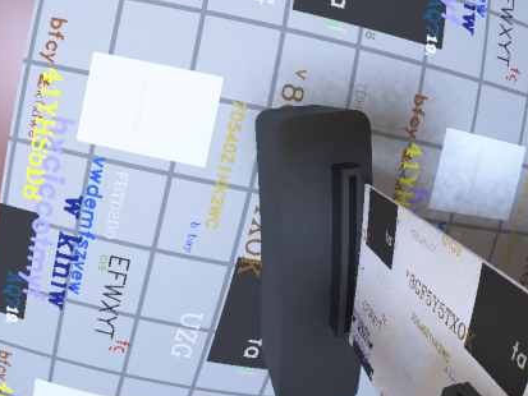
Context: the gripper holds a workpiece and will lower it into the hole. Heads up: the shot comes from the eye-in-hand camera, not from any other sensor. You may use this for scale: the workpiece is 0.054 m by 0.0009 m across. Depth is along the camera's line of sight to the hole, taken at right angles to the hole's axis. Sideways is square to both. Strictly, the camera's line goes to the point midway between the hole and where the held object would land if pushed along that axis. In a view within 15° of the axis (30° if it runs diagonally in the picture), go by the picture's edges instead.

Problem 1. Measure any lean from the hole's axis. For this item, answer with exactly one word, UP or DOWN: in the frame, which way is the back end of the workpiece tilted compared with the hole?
DOWN
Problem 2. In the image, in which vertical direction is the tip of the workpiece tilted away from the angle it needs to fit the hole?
Up
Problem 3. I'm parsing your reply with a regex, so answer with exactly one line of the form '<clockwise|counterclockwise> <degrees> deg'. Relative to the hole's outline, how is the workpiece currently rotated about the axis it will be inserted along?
clockwise 3.1 deg
